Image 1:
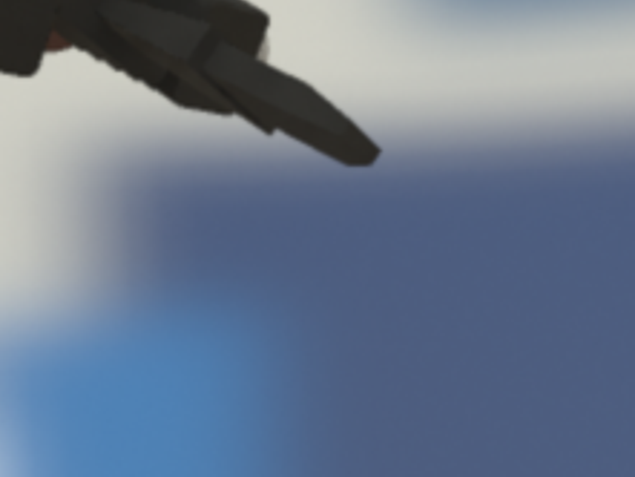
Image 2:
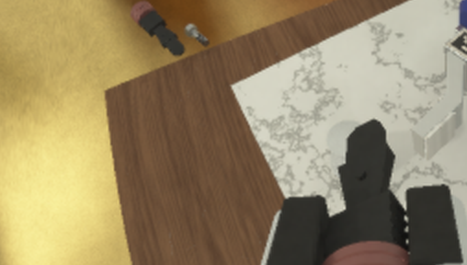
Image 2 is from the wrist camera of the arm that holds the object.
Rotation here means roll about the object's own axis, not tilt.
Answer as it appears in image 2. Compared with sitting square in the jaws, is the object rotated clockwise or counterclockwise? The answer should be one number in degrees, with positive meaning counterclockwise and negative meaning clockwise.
+23
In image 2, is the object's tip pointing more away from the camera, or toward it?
Away
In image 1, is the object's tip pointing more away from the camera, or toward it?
Toward
